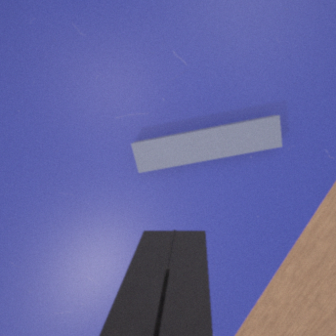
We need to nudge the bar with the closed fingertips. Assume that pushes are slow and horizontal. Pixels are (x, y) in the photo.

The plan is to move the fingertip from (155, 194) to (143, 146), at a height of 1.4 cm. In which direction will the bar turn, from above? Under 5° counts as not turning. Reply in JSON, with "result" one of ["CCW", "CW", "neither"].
{"result": "CW"}
